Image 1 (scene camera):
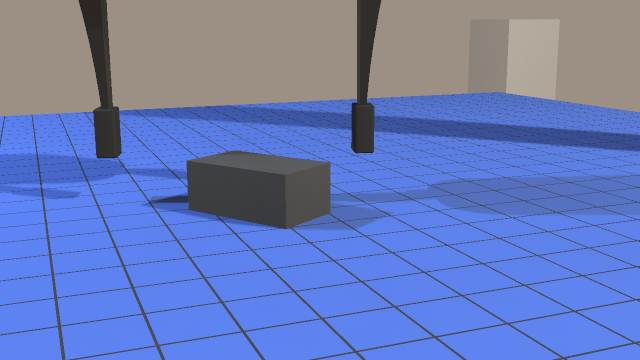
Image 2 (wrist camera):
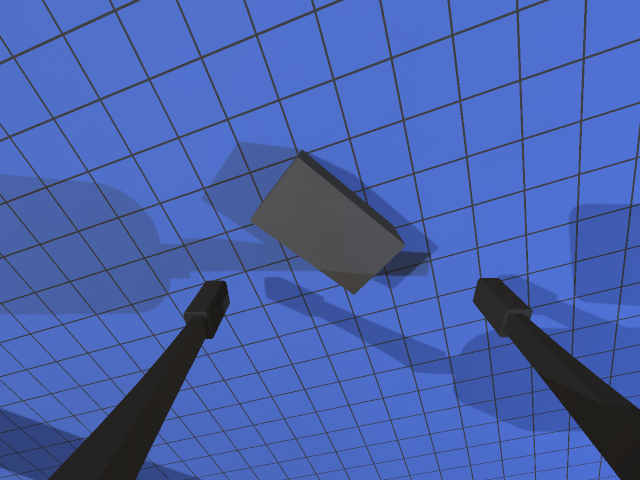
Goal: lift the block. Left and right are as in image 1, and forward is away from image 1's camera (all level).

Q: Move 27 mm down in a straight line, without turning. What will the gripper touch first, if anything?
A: The table
